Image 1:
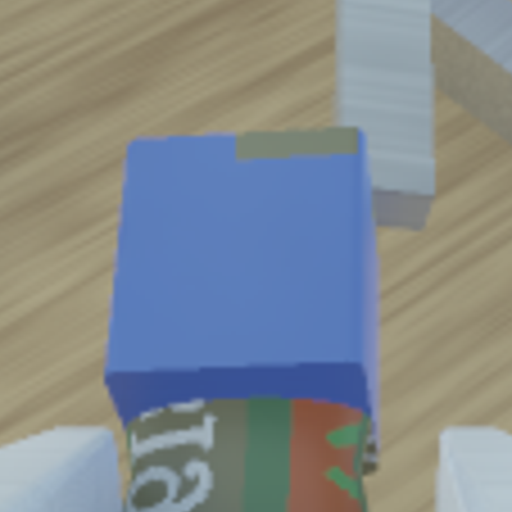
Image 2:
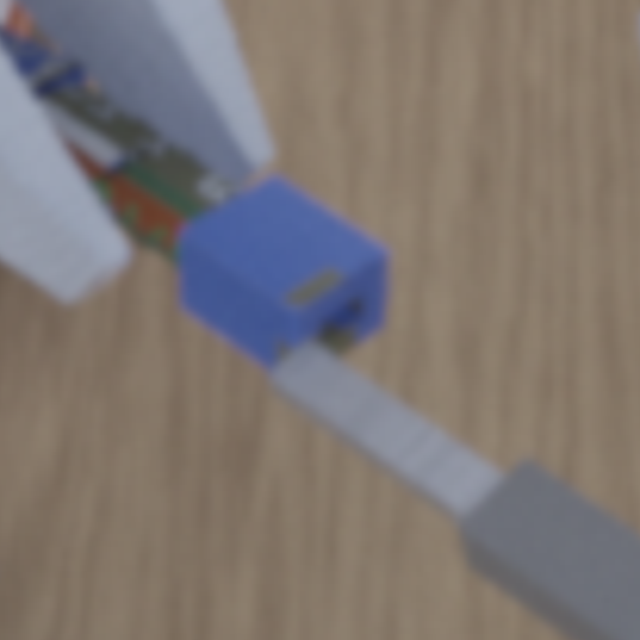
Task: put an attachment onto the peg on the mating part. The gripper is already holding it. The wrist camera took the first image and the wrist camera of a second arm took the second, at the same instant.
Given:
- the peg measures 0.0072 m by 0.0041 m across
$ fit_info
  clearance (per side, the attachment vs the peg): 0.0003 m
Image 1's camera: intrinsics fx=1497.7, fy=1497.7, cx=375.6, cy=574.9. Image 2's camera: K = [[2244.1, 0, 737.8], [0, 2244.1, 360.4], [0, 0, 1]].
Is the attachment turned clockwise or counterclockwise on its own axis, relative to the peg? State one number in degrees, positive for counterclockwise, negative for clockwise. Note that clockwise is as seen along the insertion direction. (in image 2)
15
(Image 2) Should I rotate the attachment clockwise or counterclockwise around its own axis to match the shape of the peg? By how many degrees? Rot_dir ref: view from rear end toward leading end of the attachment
15° clockwise
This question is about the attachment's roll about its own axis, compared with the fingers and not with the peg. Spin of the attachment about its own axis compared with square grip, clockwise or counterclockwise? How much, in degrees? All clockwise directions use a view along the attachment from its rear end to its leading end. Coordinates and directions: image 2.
5° counterclockwise
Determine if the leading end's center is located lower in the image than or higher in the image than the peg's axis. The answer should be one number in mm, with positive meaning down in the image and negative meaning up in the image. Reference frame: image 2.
-8.6
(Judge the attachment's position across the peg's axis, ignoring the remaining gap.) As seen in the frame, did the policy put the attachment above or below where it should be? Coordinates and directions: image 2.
Above
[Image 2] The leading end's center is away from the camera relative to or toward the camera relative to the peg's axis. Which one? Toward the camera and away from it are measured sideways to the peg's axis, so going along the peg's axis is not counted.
away
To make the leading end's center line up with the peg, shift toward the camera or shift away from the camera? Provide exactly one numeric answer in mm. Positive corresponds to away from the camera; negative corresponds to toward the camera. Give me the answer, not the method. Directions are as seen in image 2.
-3.8
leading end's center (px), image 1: [258, 197]
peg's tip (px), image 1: [382, 208]
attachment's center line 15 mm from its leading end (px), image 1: [251, 362]
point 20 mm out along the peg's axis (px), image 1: [383, 431]
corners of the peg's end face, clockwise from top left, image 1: [340, 184], [434, 195], [423, 231], [332, 220]
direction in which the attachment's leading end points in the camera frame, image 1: [0.00, -0.89, 0.46]
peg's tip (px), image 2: [291, 366]
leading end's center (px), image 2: [342, 319]
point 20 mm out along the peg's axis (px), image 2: [179, 288]
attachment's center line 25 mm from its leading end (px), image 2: [204, 224]
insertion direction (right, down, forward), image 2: [0.79, 0.51, -0.35]
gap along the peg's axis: 0.1 mm
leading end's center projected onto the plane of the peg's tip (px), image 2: [343, 319]
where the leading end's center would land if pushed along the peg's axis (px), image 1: [258, 195]
